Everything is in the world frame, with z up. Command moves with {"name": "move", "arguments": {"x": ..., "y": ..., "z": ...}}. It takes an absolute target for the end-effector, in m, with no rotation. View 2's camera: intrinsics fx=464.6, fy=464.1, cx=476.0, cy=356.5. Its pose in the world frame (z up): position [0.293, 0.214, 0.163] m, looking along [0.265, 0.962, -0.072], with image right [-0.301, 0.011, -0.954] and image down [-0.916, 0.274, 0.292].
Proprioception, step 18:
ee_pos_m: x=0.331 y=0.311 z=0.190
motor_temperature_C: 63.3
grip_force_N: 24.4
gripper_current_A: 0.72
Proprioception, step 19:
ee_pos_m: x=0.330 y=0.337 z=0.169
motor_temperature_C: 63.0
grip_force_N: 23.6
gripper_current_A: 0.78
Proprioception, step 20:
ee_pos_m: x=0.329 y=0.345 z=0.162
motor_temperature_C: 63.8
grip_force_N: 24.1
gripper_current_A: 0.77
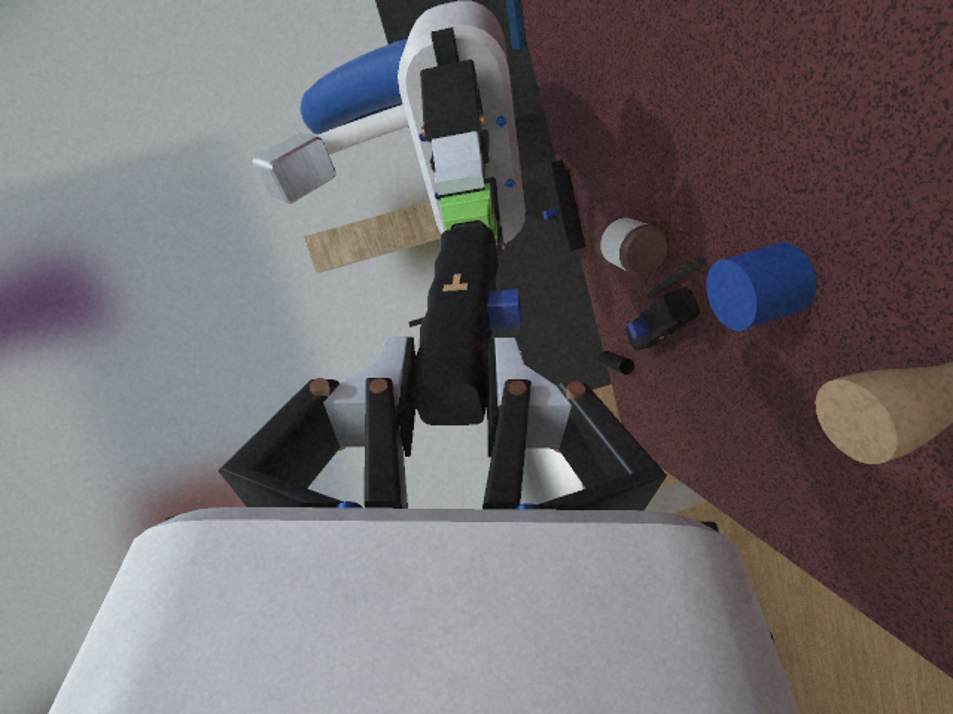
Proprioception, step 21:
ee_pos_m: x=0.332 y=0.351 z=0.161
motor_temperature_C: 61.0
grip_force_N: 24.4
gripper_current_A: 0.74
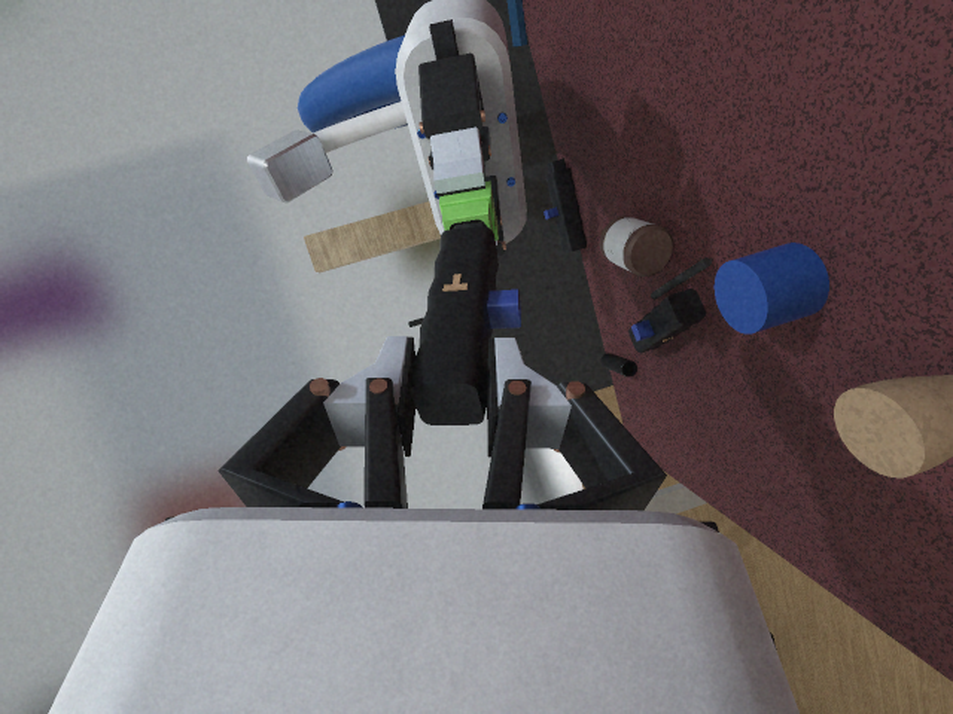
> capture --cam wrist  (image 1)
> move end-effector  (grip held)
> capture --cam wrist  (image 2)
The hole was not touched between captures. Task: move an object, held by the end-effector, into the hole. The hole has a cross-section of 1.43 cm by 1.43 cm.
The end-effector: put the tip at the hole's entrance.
{"name": "move", "arguments": {"x": 0.338, "y": 0.360, "z": 0.160}}

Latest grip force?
24.4 N
